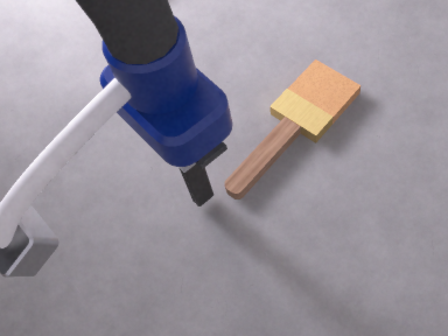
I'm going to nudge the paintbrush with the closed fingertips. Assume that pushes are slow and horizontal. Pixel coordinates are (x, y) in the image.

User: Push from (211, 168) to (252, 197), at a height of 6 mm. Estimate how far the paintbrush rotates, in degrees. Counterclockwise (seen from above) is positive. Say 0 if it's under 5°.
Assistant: 17
